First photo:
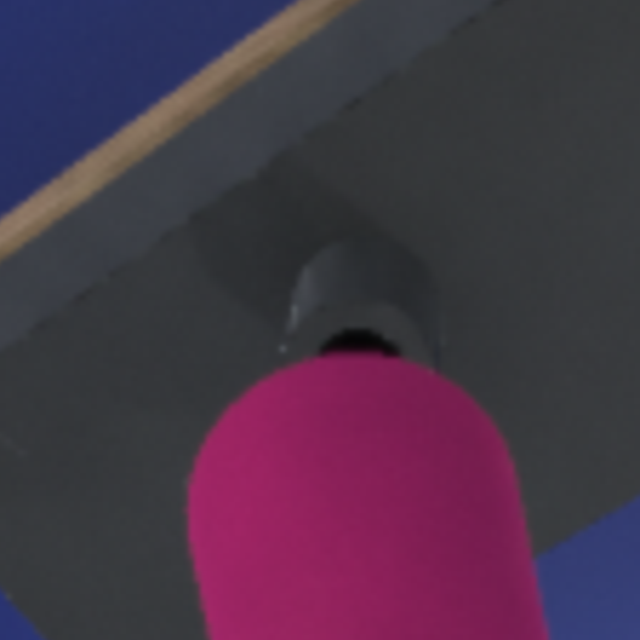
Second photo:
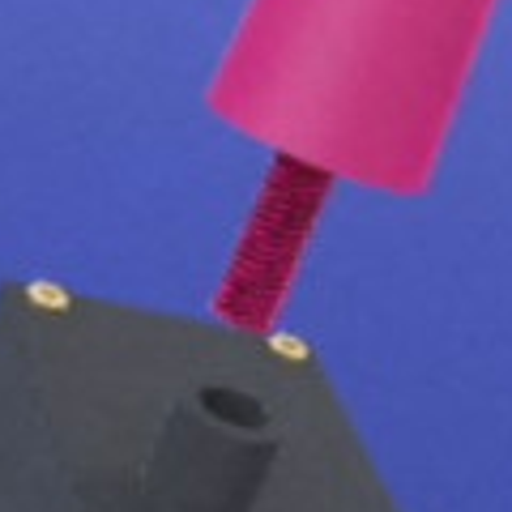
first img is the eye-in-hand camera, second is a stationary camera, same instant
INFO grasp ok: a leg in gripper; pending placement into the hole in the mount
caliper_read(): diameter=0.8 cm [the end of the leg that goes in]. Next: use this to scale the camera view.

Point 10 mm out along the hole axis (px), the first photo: (352, 426)
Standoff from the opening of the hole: 11.3 mm

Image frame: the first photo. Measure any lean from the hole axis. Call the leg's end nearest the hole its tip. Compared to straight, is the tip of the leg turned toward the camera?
No

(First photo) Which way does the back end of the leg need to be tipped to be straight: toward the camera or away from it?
The back end needs to be tipped away from the camera.
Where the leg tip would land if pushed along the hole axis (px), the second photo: (204, 399)
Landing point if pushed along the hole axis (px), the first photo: (339, 341)
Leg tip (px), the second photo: (238, 319)
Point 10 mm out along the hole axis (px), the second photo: (264, 335)

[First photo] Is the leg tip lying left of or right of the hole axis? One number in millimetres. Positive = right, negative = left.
-2.4

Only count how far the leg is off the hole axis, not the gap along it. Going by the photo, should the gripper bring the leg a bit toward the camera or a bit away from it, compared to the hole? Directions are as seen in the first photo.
A bit away from the camera, 2.9 mm.

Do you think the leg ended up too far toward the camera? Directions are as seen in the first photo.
Yes
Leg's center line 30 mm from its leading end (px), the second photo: (339, 82)
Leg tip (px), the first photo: (330, 397)
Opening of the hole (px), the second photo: (234, 406)
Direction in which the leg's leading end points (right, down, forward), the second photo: [-0.38, 0.88, 0.29]
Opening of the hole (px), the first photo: (359, 376)

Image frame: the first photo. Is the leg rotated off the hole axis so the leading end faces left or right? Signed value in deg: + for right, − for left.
-9
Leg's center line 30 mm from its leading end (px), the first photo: (364, 561)
